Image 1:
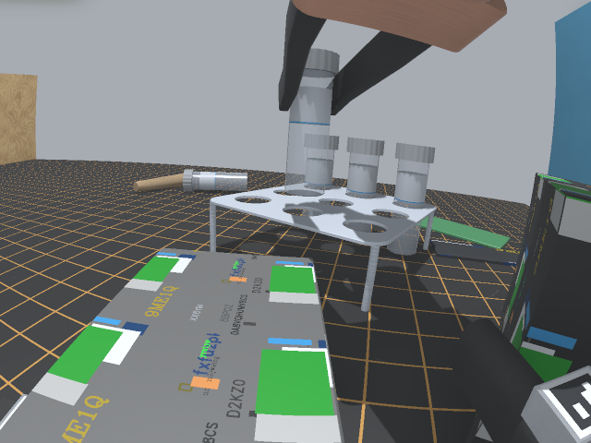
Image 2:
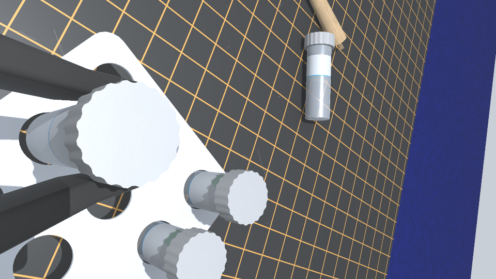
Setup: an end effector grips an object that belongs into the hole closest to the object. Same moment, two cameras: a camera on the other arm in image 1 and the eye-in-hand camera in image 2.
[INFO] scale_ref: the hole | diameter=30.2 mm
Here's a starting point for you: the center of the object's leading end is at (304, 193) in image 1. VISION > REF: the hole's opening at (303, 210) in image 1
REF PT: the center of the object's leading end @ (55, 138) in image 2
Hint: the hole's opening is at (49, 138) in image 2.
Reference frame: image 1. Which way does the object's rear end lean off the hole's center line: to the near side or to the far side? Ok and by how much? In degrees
0 degrees
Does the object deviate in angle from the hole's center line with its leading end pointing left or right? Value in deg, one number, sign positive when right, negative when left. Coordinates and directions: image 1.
0
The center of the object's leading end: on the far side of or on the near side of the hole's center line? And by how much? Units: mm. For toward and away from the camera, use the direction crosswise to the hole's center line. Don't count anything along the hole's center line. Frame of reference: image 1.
0.0 mm
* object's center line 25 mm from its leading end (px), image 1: (306, 158)
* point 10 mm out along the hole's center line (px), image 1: (304, 197)
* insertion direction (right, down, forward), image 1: [-0.07, 0.96, 0.27]
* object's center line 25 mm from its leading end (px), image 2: (69, 137)
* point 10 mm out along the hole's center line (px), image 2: (54, 138)
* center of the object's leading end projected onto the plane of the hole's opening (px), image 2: (50, 138)
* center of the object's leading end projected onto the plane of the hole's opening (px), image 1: (303, 210)
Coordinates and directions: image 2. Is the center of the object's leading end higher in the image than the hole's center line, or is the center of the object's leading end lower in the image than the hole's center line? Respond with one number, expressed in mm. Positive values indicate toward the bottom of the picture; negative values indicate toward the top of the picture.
0.0
